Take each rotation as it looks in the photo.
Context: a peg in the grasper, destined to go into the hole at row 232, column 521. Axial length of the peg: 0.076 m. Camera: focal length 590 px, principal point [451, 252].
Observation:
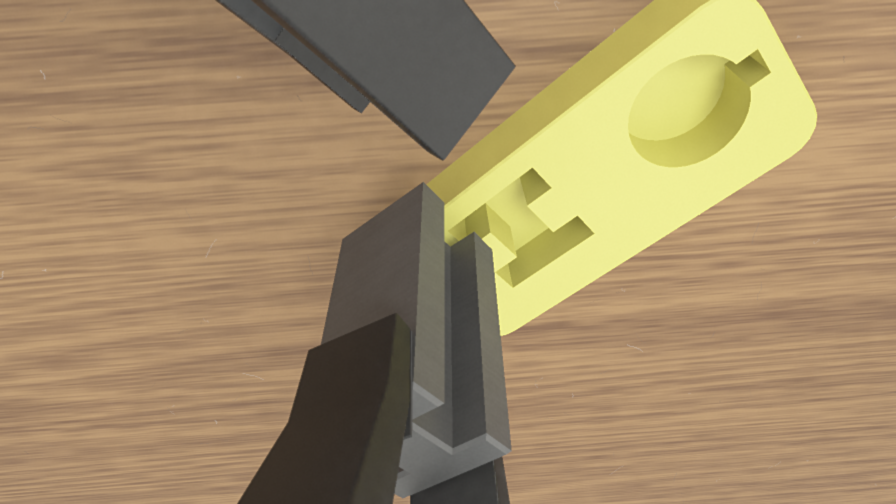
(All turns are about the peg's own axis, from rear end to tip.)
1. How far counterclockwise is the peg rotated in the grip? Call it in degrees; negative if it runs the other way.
11.6
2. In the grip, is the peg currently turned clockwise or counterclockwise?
Counterclockwise
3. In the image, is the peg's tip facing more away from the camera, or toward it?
Away
